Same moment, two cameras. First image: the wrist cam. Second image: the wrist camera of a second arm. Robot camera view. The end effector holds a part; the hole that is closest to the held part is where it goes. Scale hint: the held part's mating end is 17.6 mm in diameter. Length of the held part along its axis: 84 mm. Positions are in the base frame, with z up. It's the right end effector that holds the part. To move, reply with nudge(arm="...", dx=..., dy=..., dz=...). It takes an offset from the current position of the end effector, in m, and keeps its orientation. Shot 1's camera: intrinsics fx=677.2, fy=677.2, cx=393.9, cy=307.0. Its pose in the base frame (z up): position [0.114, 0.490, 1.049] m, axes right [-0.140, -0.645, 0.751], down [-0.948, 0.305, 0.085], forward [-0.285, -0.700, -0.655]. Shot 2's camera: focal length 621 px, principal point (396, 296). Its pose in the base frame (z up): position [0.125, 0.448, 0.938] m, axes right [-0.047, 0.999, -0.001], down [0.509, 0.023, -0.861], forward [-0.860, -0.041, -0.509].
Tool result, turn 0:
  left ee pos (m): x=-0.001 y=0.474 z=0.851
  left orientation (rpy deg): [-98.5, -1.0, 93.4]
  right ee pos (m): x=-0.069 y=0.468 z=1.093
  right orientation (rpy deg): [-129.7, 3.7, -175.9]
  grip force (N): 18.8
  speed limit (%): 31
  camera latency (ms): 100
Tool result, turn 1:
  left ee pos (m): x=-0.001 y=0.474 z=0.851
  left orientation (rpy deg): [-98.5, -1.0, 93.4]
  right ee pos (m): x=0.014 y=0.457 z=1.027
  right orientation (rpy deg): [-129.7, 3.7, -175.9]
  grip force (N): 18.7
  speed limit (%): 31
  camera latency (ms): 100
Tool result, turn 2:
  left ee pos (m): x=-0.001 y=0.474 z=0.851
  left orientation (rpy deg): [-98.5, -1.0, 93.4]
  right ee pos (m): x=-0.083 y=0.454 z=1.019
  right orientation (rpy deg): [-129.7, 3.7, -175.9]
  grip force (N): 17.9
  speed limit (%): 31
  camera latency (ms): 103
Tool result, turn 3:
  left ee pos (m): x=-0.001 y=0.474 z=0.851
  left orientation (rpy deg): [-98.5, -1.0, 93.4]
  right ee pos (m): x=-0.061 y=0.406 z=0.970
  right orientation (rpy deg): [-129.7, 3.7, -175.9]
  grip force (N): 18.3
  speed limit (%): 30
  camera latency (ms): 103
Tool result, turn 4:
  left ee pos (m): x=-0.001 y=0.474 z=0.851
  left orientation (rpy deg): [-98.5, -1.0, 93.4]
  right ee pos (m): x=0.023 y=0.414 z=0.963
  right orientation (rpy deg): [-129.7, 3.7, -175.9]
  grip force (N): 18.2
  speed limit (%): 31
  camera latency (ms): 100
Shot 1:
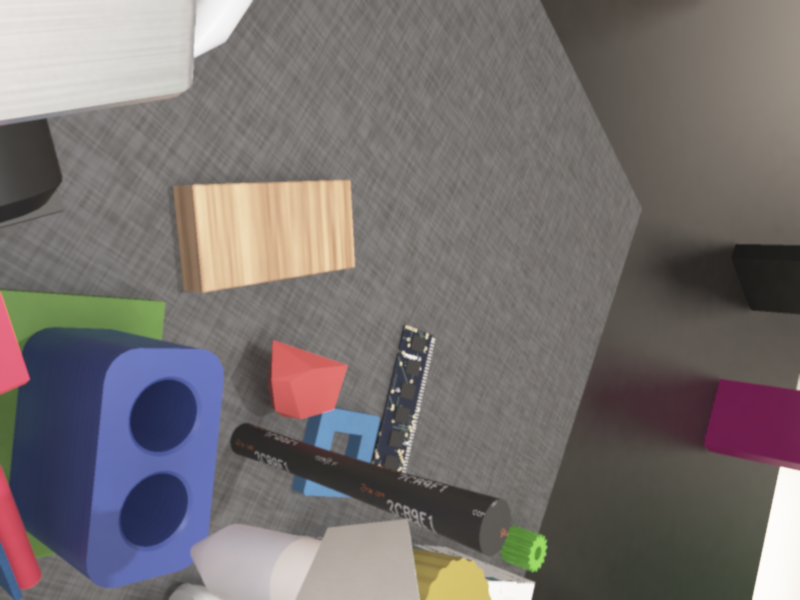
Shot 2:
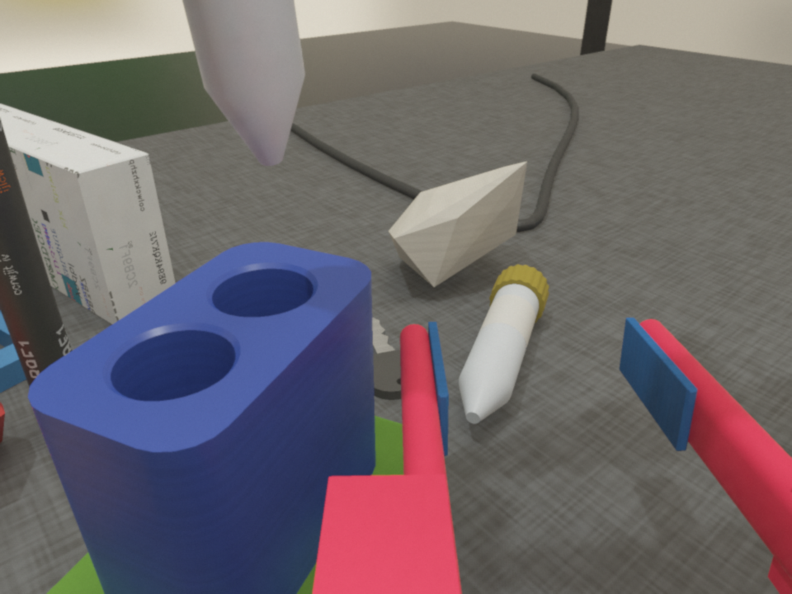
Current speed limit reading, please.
31%
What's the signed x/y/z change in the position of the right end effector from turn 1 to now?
x=0.009 y=-0.043 z=-0.064
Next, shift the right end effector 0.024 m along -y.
nudge(arm="right", dx=0.000, dy=-0.024, dz=0.000)
